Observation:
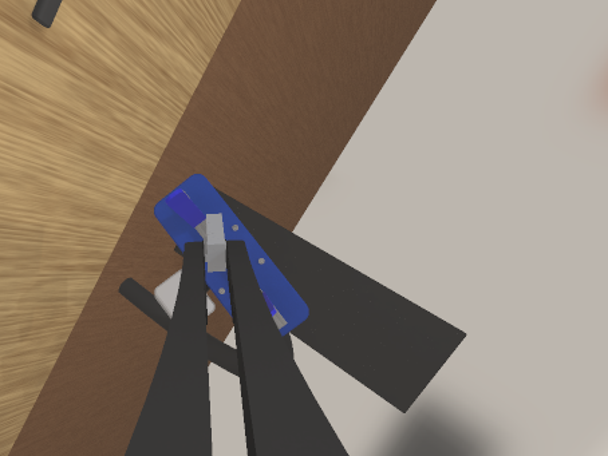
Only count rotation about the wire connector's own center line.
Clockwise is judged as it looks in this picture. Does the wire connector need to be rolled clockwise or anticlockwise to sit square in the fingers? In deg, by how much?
0°
